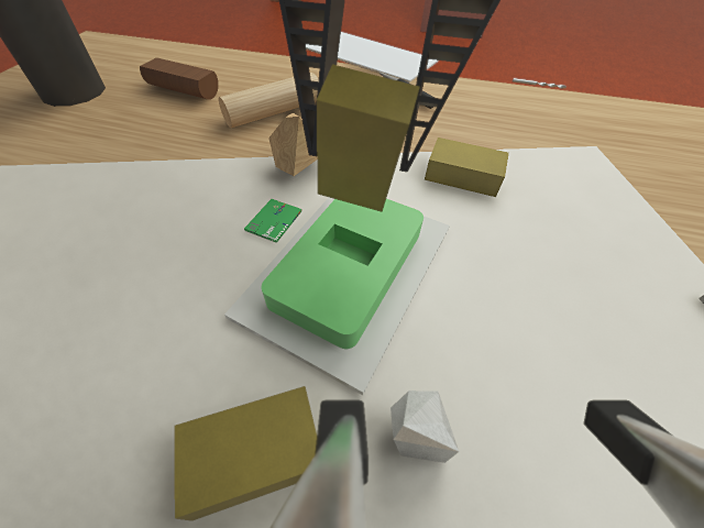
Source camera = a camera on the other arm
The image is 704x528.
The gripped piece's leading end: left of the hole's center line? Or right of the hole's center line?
right
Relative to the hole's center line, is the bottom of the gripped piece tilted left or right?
left
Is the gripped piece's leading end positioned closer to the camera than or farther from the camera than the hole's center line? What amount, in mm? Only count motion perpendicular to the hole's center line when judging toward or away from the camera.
1 mm closer
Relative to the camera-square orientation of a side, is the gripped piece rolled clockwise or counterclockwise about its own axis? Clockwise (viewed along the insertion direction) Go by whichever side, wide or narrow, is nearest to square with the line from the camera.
clockwise
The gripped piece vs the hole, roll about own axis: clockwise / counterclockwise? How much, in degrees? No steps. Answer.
14° counterclockwise
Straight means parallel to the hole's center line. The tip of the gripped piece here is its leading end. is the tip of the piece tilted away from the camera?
yes
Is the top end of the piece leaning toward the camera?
Yes
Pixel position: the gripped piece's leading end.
(354, 187)
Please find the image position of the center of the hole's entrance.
(350, 243)
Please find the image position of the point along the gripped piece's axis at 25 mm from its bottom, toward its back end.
(360, 149)
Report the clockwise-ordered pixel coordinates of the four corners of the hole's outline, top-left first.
(334, 223), (382, 243), (368, 266), (317, 244)
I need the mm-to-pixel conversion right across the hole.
1.8
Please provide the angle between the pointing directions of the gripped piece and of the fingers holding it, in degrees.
44
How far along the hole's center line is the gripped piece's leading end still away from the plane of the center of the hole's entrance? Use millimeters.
39 mm
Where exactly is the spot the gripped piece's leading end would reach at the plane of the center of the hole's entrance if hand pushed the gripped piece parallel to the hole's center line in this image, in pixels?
(352, 244)
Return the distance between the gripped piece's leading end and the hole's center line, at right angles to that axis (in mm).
1
